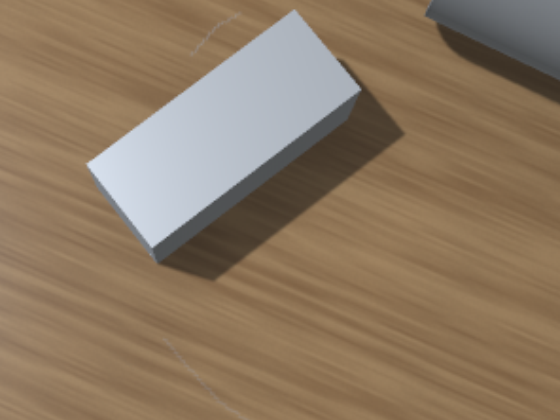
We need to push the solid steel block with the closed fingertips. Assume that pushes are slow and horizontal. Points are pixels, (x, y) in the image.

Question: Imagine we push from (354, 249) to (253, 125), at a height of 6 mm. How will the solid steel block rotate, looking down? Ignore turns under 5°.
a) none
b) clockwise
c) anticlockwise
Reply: c
